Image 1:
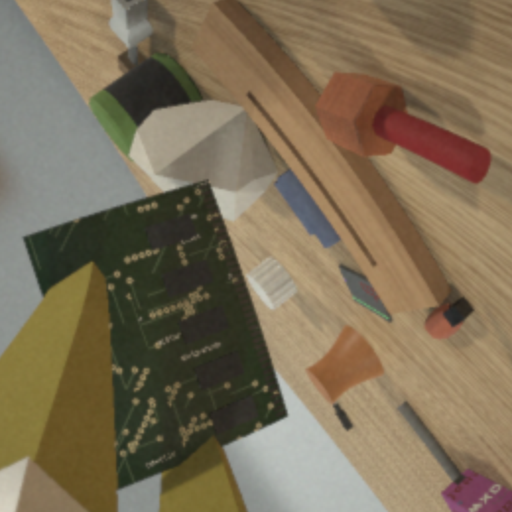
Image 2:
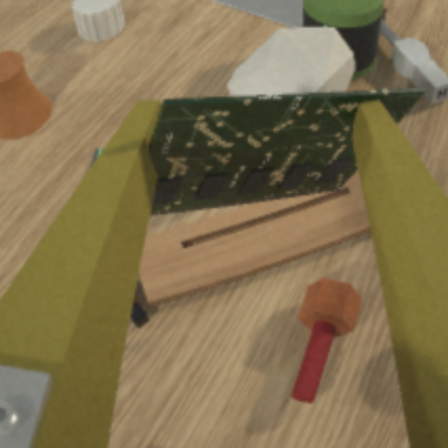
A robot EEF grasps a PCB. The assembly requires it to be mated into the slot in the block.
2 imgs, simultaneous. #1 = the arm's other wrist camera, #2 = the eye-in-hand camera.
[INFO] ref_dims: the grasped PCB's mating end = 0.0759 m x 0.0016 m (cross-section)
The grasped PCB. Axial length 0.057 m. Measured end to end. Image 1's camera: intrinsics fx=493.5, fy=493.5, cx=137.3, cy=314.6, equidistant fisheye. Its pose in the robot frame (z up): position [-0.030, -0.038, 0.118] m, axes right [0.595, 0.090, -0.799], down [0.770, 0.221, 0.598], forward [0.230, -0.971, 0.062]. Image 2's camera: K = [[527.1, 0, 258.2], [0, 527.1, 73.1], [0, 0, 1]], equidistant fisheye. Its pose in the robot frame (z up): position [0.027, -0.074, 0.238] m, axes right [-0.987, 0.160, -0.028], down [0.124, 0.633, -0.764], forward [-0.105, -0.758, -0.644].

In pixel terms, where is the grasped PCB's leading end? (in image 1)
[250, 299]
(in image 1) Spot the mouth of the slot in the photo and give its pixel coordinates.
[314, 177]
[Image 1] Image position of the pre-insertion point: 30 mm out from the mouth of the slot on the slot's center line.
[257, 221]
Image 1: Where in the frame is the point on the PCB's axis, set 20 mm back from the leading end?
[190, 322]
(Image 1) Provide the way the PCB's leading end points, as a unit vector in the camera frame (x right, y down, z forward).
[0.93, -0.33, 0.18]
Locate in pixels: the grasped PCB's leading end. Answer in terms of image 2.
[242, 202]
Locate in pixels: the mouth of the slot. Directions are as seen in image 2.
[268, 217]
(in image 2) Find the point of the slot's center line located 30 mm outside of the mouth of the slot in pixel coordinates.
[275, 190]
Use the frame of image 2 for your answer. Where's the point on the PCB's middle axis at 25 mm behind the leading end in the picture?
[269, 163]
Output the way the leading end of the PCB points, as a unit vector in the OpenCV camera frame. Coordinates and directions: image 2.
[-0.33, 0.65, 0.69]
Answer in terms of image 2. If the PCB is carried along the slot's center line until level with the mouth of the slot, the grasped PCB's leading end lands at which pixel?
[237, 248]
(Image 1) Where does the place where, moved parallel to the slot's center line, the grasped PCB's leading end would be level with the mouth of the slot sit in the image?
[356, 210]
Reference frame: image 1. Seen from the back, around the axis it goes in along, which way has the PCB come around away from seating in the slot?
Clockwise
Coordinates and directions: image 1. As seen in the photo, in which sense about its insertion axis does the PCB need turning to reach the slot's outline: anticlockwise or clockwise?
anticlockwise
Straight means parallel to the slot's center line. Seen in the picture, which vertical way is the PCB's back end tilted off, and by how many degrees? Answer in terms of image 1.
Up, 17°
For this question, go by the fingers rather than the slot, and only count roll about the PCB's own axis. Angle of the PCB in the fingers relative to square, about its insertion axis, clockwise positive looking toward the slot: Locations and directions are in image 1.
-19°
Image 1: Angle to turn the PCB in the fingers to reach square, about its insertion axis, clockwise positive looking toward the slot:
+19°
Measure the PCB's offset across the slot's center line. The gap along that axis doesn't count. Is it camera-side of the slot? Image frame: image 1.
Yes.
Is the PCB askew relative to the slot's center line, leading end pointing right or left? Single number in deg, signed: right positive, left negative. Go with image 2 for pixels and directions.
-14
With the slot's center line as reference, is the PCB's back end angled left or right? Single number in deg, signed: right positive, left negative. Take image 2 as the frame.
14
